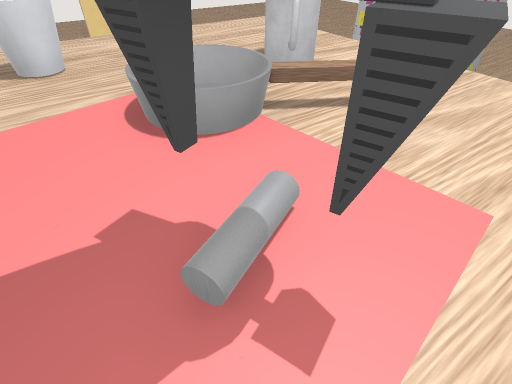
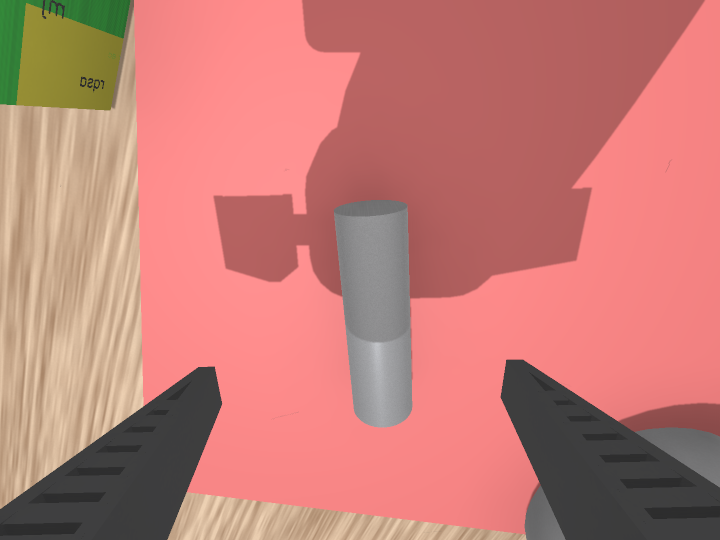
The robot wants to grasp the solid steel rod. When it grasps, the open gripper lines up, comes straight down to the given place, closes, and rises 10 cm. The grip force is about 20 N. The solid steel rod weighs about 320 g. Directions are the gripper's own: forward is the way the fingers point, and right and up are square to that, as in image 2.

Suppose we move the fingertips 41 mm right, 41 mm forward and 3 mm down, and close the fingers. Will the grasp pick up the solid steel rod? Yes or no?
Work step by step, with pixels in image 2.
Open fingertips: (369, 316) and (570, 311)
Their height above the table: 16 mm
Way in: a finger hits the solid steel rod at (369, 312).
Answer: No

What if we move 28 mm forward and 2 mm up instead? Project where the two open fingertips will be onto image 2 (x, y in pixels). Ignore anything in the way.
(247, 323) and (472, 317)

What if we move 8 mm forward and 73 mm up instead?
(172, 74) and (534, 66)
